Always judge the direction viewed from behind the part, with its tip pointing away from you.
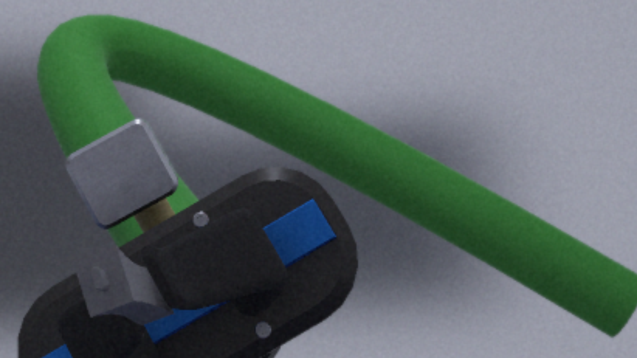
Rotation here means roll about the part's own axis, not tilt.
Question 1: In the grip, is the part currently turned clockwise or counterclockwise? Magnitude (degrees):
Counterclockwise, 10°
